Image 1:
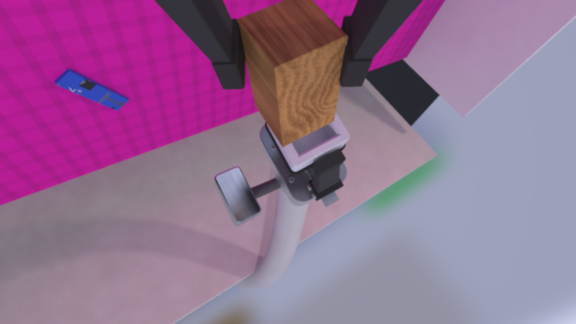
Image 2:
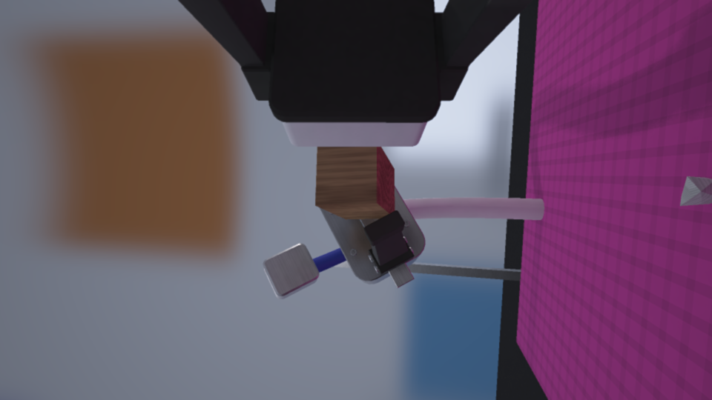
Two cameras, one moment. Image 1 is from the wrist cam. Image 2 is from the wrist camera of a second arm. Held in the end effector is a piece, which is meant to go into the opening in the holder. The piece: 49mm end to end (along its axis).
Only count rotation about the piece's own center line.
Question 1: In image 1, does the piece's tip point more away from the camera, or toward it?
away
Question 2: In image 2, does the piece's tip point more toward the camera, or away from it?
toward
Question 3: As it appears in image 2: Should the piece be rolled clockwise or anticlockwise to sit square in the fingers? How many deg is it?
anticlockwise, 29°
